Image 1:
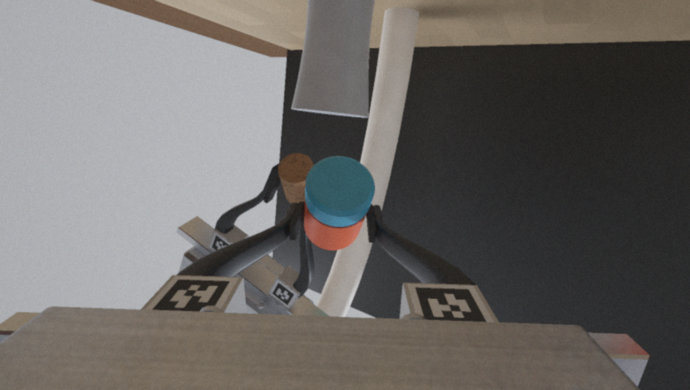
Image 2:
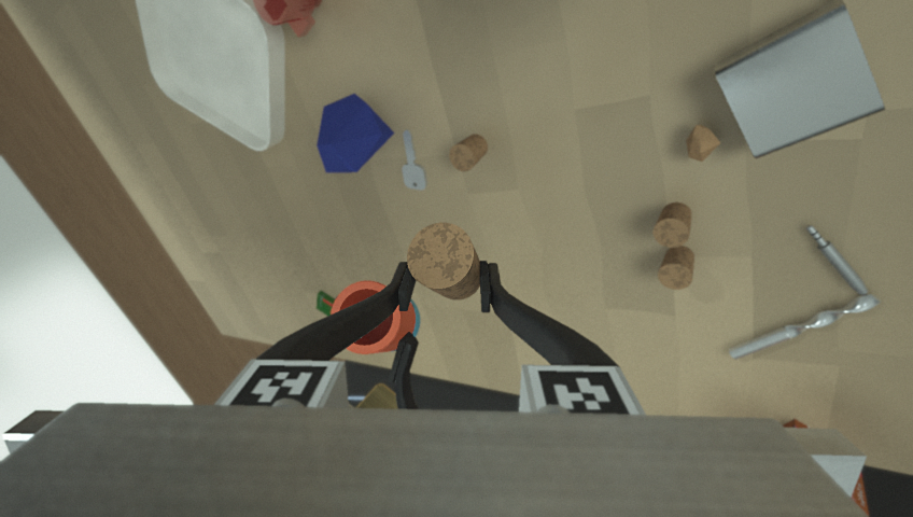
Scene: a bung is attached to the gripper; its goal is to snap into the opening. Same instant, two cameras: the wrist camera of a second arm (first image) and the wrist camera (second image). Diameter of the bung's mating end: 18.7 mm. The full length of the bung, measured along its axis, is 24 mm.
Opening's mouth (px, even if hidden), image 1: (332, 223)
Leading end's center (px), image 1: (295, 167)
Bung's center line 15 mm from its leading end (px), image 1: (300, 182)
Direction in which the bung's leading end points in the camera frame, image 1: [-0.05, -0.45, -0.89]
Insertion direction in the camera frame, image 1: [0.11, -0.47, -0.88]
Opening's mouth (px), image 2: (365, 316)
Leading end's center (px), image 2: (457, 274)
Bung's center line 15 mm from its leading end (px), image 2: (447, 263)
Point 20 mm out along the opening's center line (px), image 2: (345, 313)
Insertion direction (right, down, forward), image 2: [0.11, 0.17, 0.98]
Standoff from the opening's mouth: 1.5 mm
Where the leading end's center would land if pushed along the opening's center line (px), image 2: (458, 275)
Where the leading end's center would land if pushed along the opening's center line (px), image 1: (295, 166)

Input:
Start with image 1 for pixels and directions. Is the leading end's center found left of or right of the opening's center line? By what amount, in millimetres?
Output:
19.0 mm left

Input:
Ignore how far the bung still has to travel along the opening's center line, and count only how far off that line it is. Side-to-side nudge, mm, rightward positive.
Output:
19.0 mm

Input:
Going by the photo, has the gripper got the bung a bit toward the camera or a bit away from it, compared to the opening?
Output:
A bit away from the camera, 29.2 mm.

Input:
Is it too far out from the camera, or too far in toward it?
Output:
Too far out from the camera, 29.2 mm.

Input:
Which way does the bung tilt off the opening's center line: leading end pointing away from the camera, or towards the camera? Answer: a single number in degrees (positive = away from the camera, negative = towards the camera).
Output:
-1.2

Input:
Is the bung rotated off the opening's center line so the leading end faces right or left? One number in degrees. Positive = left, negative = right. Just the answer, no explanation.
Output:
+8.8

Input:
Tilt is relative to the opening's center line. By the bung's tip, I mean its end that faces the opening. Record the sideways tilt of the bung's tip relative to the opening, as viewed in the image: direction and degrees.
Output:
Left, 8.8°

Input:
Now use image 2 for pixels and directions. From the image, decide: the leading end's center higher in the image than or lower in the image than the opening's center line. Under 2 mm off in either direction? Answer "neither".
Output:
Higher

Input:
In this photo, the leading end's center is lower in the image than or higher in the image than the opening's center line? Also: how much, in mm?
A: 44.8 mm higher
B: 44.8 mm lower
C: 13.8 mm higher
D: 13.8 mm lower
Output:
C

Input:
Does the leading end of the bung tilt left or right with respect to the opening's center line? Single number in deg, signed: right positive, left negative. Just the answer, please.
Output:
+6.7

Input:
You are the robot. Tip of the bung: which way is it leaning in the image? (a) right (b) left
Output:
a
